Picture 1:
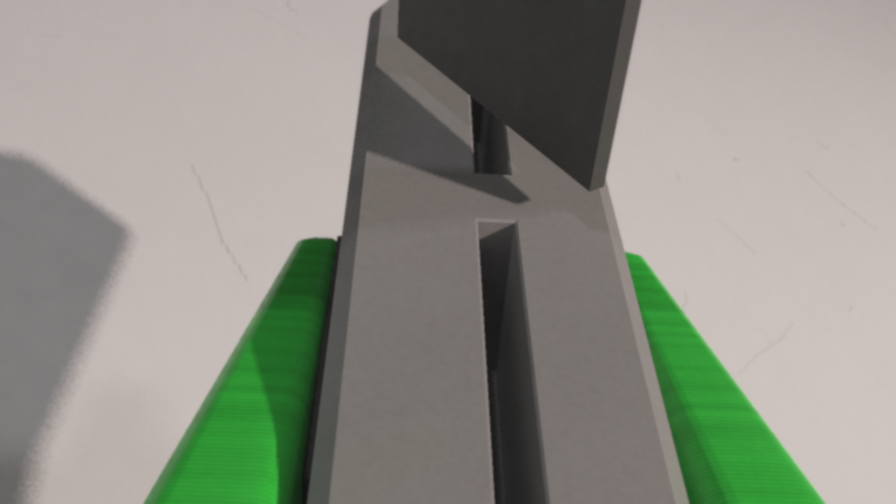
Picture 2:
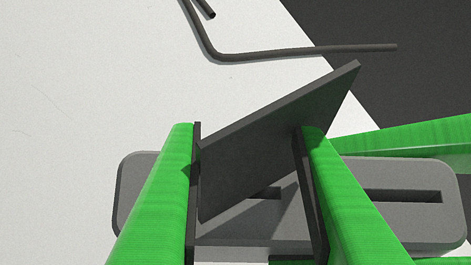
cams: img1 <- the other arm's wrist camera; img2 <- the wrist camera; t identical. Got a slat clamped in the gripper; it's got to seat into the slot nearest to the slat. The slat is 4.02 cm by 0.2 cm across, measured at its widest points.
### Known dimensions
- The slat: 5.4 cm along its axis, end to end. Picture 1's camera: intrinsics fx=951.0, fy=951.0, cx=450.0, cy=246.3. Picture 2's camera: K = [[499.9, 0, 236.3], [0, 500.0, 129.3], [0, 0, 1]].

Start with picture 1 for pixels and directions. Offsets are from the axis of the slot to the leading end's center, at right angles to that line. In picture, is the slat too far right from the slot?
Yes
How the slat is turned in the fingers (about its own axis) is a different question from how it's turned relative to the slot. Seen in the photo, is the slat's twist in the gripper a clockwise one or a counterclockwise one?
It's a counterclockwise twist.
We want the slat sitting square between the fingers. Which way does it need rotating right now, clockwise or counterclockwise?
It needs rotating clockwise, by 32°.
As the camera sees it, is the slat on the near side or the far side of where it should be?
the near side
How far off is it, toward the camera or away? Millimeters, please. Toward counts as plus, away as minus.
+13.3 mm
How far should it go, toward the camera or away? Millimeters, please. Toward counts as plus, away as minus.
-13.3 mm
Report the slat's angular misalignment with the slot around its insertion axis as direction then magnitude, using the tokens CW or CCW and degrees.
CCW 32
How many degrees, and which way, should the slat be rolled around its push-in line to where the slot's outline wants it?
32° clockwise.
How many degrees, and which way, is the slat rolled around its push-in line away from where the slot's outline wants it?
32° counterclockwise.
